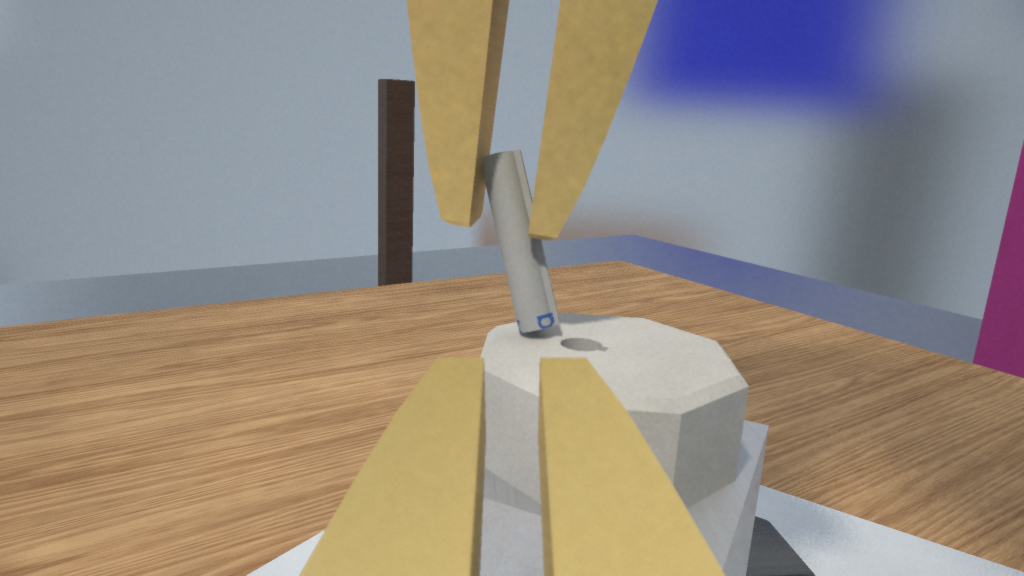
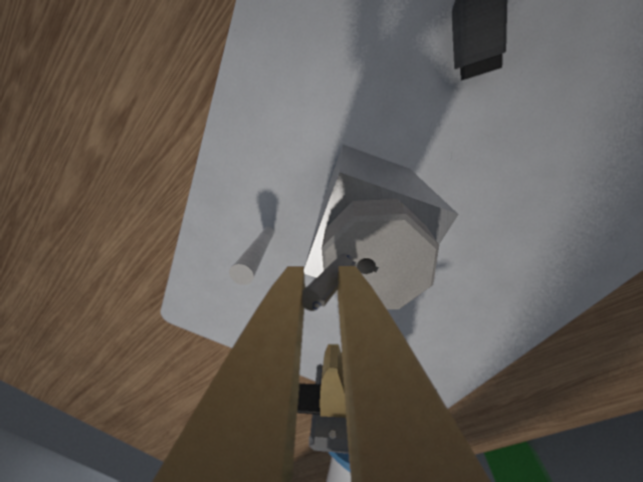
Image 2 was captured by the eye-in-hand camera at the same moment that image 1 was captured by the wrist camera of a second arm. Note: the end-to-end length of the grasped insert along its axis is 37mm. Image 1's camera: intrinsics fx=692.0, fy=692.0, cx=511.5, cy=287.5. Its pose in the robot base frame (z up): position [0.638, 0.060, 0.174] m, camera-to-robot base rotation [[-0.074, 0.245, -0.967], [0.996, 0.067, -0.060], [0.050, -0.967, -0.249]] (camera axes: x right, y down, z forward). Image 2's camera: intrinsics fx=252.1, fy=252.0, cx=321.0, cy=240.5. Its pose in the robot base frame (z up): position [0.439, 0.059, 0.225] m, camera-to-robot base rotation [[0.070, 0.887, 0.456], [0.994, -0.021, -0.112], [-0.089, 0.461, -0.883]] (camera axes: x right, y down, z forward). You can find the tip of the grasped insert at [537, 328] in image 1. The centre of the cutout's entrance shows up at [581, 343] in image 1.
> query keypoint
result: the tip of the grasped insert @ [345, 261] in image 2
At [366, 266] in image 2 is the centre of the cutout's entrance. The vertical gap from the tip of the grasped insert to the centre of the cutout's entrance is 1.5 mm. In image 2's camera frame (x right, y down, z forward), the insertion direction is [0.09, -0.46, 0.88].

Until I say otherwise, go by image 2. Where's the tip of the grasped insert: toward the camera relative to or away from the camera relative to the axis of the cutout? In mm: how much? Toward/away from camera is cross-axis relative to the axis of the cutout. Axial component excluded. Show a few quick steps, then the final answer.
Image 2: leading end at [345, 261], cutout at [366, 266]
Image 1: leading end at [537, 328], cutout at [581, 343]
Let g be the gap along the axis, d the offset away from image 2's camera, and s the offset to the right in image 2
s ≈ -9.2 mm
In image 2 it looks -3.0 mm out along the axis: 0.55 g + 0.83 d + 0.06 s = -3.0
In image 1 it looks 2.4 mm out along the axis: 0.95 g - 0.32 d + 0.03 s = 2.4
Solving: g = 1.5 mm, d = -3.9 mm
=> toward, 3.9 mm
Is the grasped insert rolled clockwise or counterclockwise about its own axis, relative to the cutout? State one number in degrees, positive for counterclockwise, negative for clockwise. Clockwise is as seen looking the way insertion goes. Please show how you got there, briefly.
Across its leading end, its midline runs from [335, 259] to [354, 263]
Matched to the cutout, that would run from [336, 257] to [354, 266]
So it's rolled about 18° counterclockwise
=> 18
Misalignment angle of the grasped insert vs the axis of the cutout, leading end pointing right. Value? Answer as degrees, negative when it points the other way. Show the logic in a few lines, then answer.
Leading end at [345, 261]
30 mm back along its center line: [318, 290]
If it were straight, that would be at [344, 308]
The difference has a component of 24.5 px left
At about 2.93 px/mm, that's 24.5 / 2.93 = 8.4 mm
Its rear end leans asin(8.4 / 30) = 16° that way, so its leading end points right
=> 16
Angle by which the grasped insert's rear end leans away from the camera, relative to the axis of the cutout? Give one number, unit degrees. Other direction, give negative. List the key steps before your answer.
Leading end at [345, 261]
30 mm back along its center line: [318, 290]
If it were straight, that would be at [344, 308]
The difference has a component of 15.3 px toward the camera
At about 2.32 px/mm, that's 15.3 / 2.32 = 6.6 mm
Its rear end leans asin(6.6 / 30) = 13° that way, so its leading end points away from the camera
=> -13
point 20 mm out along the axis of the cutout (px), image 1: [588, 248]
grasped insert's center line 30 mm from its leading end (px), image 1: [505, 189]
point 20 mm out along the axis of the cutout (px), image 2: [369, 295]
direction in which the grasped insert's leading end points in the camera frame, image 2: [0.38, -0.25, 0.89]
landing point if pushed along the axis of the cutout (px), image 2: [345, 259]
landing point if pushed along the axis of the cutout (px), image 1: [536, 335]
